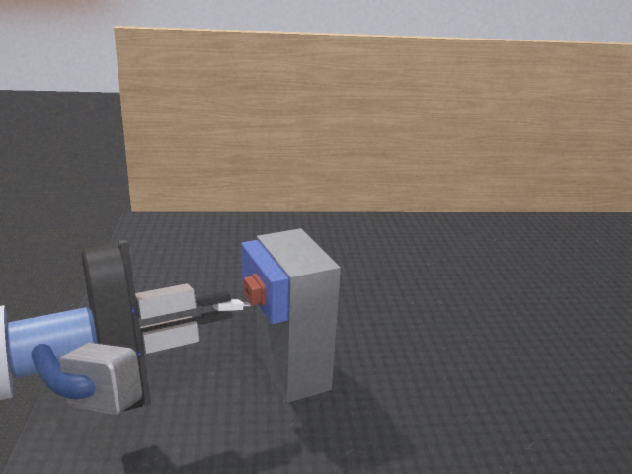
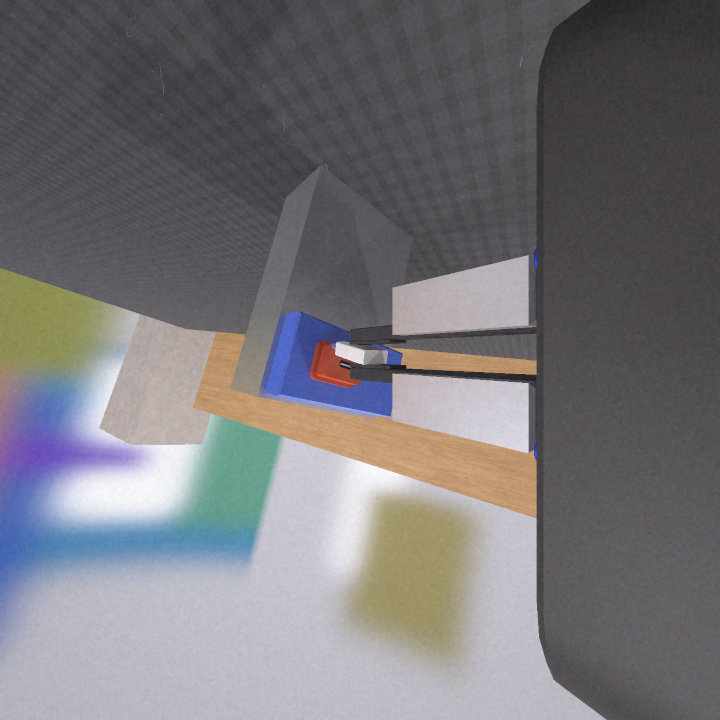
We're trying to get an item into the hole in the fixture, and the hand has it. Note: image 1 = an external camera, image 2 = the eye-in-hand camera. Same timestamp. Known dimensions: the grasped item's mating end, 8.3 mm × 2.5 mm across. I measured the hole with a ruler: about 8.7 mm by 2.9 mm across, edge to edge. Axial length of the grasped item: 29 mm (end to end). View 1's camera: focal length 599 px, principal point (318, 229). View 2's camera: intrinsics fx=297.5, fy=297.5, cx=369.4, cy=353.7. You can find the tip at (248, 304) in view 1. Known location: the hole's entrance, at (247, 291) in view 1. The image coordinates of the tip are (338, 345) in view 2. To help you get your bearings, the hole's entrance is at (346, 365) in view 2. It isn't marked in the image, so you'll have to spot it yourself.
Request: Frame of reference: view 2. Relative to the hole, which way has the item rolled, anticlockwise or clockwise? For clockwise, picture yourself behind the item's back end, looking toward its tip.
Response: anticlockwise

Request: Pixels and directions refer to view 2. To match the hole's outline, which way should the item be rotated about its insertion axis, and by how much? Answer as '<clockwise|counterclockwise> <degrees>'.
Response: clockwise 16

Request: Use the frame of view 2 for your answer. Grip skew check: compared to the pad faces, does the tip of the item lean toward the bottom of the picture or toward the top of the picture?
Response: up

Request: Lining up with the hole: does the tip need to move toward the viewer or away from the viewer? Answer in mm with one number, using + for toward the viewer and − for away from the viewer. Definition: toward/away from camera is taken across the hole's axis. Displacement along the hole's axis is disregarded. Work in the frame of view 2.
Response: -6

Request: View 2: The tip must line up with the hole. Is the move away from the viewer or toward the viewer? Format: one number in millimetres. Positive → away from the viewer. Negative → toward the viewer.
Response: 6

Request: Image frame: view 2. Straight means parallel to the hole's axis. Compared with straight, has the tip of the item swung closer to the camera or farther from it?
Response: farther

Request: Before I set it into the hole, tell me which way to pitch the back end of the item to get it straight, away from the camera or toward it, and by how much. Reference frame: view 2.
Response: Away from the camera by 4°
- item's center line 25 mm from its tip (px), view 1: (220, 305)
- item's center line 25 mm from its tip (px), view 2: (370, 355)
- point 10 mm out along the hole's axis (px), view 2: (359, 365)
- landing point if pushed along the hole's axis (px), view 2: (336, 345)
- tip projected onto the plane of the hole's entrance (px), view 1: (251, 303)

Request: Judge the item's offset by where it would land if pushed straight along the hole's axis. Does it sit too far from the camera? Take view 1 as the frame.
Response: No.

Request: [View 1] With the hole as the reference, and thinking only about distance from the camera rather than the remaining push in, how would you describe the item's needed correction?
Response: Further from the camera
